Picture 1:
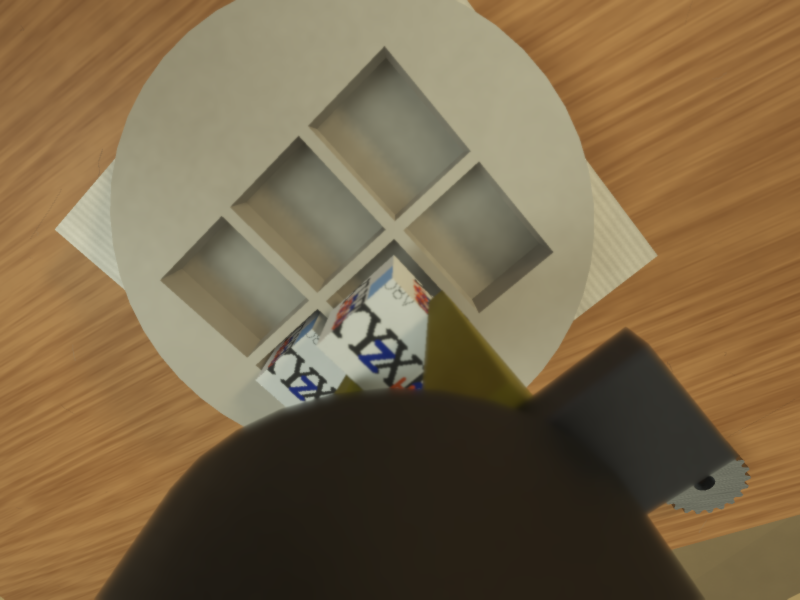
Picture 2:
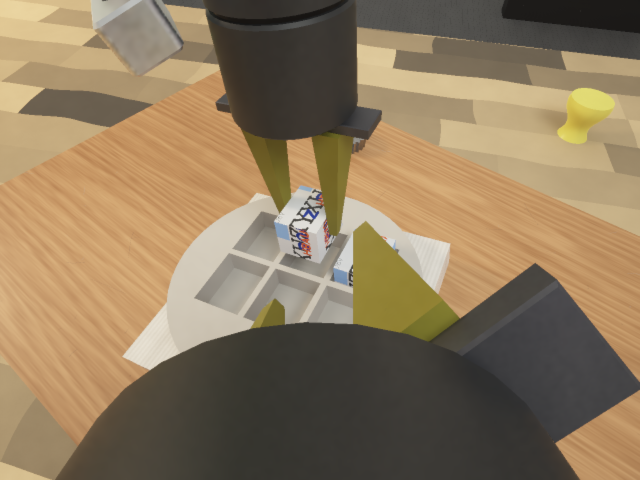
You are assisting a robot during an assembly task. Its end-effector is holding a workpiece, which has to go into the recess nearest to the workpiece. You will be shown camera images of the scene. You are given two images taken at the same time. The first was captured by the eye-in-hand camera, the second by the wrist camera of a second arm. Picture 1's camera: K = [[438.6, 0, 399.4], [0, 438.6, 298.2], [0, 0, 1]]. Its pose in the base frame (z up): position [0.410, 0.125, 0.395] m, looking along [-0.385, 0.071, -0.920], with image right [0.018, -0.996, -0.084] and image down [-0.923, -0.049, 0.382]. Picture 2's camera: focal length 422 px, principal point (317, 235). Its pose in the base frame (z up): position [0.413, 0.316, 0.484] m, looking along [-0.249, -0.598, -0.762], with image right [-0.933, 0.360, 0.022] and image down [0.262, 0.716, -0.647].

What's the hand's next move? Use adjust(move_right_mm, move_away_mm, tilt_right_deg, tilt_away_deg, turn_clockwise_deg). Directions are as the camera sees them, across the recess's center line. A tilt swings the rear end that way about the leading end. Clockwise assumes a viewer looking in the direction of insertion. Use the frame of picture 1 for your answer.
adjust(-0.2, 0.2, 0, 0, 0)

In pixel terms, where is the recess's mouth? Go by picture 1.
(398, 311)

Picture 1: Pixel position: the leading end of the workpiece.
(398, 321)

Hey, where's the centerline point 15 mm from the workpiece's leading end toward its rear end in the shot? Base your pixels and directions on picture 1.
(398, 338)

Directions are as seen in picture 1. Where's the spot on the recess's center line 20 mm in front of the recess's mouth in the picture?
(398, 330)

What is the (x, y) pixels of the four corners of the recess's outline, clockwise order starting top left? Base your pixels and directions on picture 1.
(325, 301), (394, 238), (470, 320), (402, 376)

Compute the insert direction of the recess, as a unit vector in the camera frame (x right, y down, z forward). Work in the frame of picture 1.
[0.00, -0.31, 0.95]

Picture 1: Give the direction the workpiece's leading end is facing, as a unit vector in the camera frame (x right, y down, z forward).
[0.00, -0.31, 0.95]

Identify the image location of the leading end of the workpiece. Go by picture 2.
(312, 238)

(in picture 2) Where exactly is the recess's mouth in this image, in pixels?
(313, 249)

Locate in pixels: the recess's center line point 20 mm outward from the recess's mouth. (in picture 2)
(311, 230)

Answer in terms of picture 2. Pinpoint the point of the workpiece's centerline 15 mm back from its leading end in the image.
(310, 223)

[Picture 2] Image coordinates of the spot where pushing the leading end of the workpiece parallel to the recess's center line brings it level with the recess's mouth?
(313, 249)

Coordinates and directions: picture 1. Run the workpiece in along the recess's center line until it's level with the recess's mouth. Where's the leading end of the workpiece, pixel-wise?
(398, 310)
